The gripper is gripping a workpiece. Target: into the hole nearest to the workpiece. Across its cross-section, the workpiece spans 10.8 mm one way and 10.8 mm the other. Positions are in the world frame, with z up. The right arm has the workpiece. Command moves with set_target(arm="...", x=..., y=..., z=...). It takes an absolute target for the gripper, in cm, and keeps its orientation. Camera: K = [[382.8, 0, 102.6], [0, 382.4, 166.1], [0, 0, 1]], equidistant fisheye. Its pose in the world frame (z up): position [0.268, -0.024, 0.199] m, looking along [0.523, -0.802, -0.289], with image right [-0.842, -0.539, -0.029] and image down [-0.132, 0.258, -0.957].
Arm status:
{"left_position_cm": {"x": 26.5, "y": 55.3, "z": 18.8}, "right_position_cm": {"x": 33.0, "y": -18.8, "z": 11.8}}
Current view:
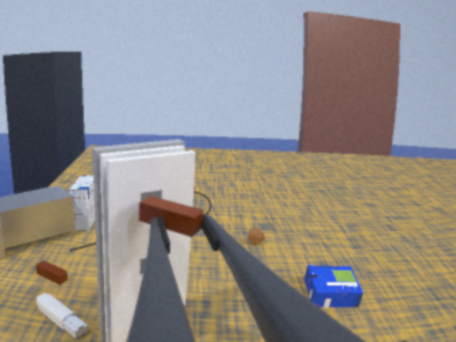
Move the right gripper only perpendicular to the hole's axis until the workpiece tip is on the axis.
set_target(arm="right", x=32.6, y=-19.3, z=11.9)
